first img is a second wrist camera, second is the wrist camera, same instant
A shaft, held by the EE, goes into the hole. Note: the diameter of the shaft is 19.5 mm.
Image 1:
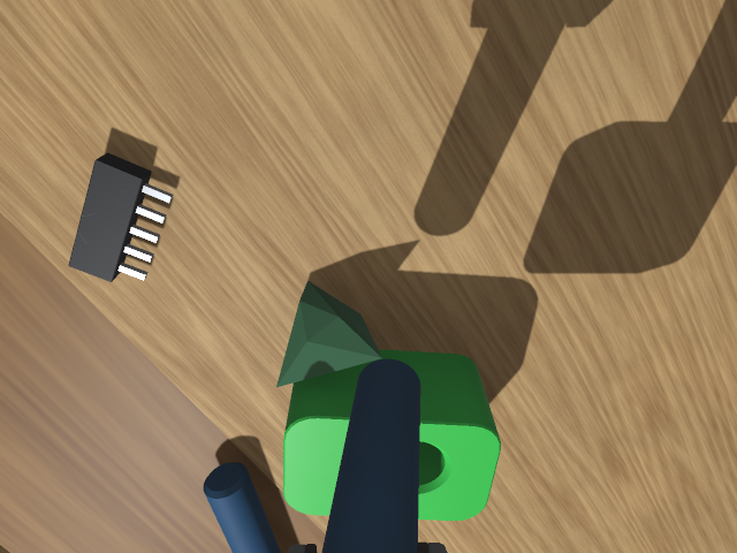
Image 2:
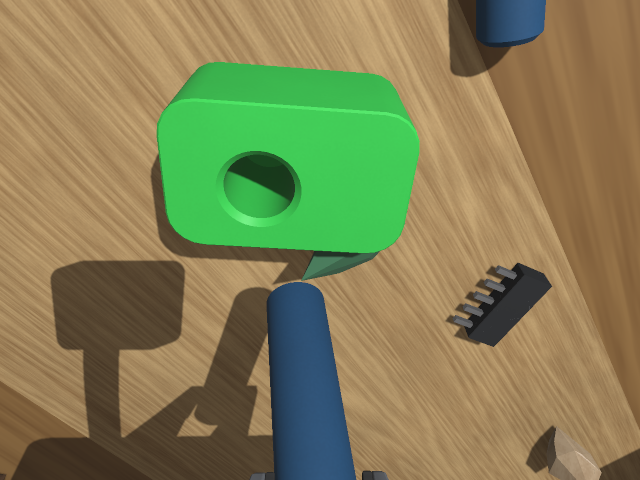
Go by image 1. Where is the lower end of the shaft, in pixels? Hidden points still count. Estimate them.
x=389, y=382
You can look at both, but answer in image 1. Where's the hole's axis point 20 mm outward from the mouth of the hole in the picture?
x=420, y=517
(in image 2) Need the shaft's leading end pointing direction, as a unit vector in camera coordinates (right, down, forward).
[-0.12, -0.62, 0.78]
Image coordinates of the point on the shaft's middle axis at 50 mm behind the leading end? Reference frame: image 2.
x=310, y=437
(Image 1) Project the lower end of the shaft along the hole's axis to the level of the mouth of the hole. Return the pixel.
x=388, y=376
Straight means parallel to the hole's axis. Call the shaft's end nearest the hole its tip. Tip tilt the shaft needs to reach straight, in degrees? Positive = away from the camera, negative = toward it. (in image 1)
-5.3°
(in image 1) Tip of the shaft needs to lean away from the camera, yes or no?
No
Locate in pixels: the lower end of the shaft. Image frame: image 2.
x=294, y=298
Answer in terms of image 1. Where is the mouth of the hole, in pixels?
x=414, y=468
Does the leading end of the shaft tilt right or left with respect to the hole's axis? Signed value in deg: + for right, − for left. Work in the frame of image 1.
5.8
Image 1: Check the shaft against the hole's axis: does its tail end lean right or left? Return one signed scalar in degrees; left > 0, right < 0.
5.8
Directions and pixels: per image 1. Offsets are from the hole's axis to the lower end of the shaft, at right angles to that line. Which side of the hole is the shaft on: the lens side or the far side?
the lens side
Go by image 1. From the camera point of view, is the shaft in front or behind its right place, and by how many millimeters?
In front, 41 mm
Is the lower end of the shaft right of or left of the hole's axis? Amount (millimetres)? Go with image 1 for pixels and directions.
left, 6 mm
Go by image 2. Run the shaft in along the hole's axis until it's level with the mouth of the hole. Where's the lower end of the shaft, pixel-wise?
x=295, y=293
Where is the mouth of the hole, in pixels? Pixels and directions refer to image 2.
x=258, y=190
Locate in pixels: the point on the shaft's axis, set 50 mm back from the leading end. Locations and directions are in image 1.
x=375, y=507
